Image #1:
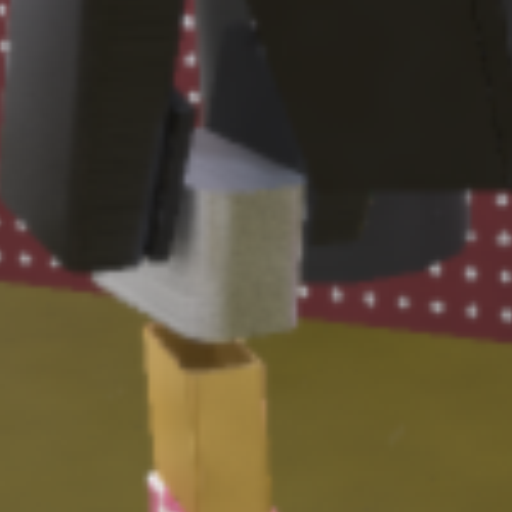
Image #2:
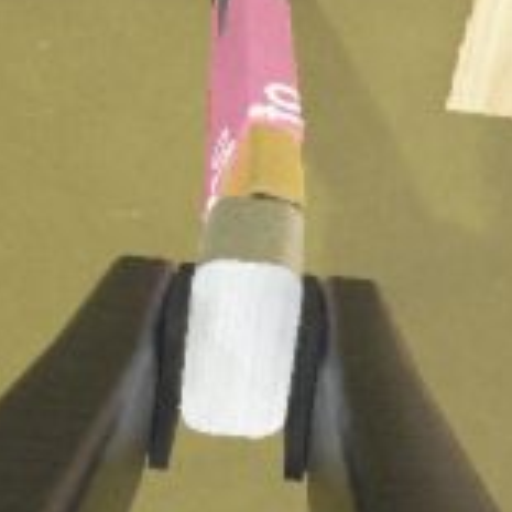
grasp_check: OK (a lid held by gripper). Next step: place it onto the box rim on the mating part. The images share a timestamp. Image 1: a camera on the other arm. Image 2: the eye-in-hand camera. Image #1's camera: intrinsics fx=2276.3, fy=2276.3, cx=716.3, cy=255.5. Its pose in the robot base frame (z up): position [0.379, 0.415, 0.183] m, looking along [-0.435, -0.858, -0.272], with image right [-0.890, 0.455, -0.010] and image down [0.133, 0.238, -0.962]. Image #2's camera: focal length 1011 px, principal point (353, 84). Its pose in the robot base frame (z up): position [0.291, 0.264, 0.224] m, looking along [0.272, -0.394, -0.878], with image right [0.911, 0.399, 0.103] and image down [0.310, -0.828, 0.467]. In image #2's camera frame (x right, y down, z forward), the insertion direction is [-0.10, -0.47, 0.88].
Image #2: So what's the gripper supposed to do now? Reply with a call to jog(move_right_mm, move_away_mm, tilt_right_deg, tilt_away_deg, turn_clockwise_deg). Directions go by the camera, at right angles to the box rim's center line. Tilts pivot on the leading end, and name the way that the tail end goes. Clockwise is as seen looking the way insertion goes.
jog(0.9, -2.3, 4, 6, 15)

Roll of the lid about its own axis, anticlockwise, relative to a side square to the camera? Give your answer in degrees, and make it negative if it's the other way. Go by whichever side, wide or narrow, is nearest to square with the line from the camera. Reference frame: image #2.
0
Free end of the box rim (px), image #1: (201, 344)
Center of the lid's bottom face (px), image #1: (192, 302)
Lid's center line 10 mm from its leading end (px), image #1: (196, 212)
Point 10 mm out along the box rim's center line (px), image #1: (194, 254)
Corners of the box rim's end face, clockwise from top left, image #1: (141, 324), (213, 314), (265, 364), (188, 377)
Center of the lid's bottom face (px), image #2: (248, 279)
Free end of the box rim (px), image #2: (254, 247)
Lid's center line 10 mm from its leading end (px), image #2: (243, 322)
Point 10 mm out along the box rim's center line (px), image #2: (255, 294)
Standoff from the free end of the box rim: 0.0040 m
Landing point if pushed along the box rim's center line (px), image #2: (248, 261)
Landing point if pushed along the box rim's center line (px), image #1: (194, 338)
